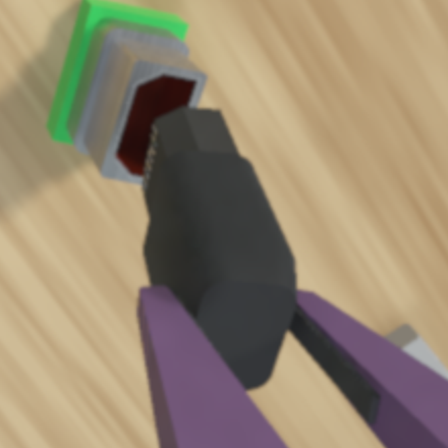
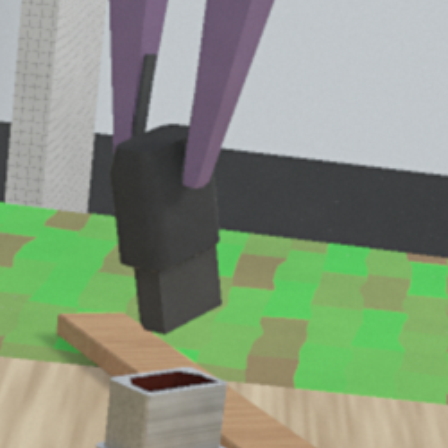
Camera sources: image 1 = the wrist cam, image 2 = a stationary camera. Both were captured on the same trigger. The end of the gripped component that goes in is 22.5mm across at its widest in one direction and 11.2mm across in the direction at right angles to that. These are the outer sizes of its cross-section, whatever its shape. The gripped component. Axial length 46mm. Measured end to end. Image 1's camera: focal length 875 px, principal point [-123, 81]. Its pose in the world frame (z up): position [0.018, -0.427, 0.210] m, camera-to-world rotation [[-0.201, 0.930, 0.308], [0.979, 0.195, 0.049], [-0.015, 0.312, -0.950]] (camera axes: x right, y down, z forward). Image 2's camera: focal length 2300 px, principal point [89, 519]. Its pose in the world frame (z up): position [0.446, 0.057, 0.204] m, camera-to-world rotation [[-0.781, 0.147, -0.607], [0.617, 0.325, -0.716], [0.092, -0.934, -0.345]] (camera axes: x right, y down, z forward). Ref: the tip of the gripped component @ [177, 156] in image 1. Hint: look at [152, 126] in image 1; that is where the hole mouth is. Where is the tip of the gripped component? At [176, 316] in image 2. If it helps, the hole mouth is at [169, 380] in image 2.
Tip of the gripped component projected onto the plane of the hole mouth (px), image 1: [152, 124]
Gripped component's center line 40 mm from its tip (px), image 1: [227, 306]

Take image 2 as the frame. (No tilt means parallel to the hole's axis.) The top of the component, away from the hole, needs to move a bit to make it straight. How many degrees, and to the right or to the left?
11° to the right
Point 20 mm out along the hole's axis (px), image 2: [177, 304]
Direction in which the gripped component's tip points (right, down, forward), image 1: [0.11, -0.50, 0.86]

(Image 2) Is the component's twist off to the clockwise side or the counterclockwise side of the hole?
counterclockwise
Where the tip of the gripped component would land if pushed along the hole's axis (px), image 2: [169, 380]
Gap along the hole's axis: 1.68 cm
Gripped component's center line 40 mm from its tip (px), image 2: [161, 163]

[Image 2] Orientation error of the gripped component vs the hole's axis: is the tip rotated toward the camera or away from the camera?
Away

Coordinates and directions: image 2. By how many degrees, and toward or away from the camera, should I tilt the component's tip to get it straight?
6 degrees, toward the camera.

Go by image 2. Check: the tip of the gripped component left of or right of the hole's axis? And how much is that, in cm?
Right, 0.01 cm

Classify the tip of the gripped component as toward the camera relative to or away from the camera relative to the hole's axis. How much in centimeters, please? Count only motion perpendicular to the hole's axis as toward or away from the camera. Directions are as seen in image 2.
Away, 0.03 cm

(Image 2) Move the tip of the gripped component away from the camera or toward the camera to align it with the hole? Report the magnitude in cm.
Toward, 0.03 cm
